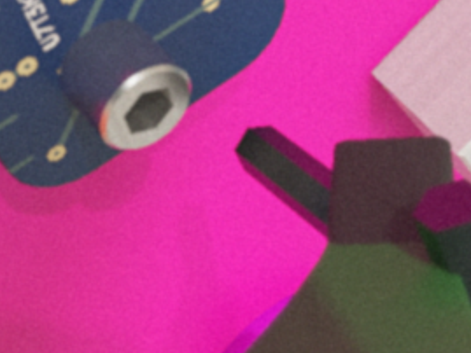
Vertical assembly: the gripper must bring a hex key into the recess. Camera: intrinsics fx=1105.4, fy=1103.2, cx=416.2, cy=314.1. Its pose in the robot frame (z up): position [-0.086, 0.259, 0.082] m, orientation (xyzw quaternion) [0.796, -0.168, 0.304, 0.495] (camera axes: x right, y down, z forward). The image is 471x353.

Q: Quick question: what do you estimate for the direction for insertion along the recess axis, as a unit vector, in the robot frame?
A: [0.00, 0.00, -1.00]
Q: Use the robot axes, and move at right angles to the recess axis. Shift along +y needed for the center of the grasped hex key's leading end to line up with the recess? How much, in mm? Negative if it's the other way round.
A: 8.2
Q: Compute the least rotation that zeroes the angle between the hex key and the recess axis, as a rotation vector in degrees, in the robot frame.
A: [24, 3, 0]
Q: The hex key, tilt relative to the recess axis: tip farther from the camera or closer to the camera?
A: Farther
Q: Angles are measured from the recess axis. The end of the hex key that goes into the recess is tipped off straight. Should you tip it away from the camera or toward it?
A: toward
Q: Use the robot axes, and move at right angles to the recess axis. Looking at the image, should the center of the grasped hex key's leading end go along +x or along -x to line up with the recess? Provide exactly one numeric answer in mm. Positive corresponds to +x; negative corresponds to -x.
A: -8.5
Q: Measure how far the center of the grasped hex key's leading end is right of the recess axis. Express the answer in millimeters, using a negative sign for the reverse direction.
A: 5.5
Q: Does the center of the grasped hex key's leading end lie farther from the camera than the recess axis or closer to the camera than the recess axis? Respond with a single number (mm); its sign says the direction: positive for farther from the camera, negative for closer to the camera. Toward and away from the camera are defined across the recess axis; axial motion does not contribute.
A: 10.4
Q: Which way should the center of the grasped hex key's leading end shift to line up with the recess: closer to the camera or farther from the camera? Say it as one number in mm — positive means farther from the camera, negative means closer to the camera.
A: -10.4
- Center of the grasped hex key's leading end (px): [255, 146]
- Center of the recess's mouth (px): [149, 111]
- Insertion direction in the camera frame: [-0.65, -0.69, 0.33]
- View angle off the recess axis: 54 degrees
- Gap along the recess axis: 4.8 mm
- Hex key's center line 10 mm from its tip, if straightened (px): [314, 208]
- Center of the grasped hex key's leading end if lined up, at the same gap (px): [177, 142]
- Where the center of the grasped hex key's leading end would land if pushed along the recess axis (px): [228, 118]
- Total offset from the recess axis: 11.8 mm
